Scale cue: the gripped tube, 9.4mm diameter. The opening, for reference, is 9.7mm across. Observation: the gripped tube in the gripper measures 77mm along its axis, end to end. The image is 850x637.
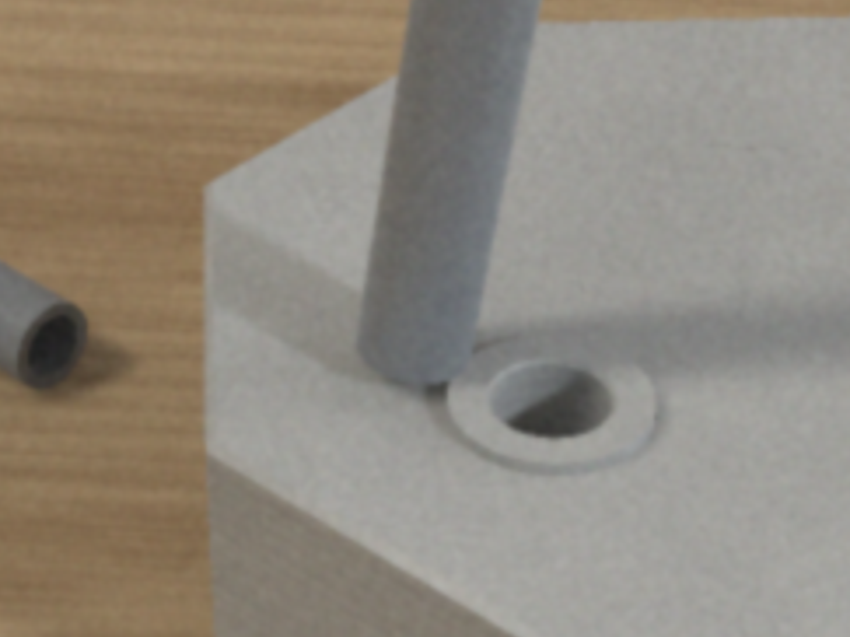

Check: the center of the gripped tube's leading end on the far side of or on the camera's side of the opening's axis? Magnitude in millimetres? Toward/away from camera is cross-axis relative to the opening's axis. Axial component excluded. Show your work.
Tip at [413, 347], opening at [551, 397]
Gap along the axis ≈ 0.8 mm
Pushed straight in, it lands at [413, 355]
Its miss has a component of 38.0 px away from the camera
Scale that way ≈ 7.6 px/mm
Offset = 38.0 / 7.6 = 5.0 mm
Answer: Far side, 5.0 mm

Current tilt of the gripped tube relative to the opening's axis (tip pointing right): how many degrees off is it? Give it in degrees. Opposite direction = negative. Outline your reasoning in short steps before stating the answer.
Tip at [413, 347]
20 mm back along its center line: [451, 134]
If it were straight, that would be at [417, 130]
The difference has a component of 34.7 px right
At about 13.34 px/mm, that's 34.7 / 13.34 = 2.6 mm
Its upper end leans asin(2.6 / 20) = 7° that way, so its tip points left
Answer: -7

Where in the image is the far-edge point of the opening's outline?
[551, 361]

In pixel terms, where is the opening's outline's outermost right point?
[612, 400]

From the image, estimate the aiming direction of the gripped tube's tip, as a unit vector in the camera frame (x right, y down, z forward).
[-0.14, 0.71, 0.69]
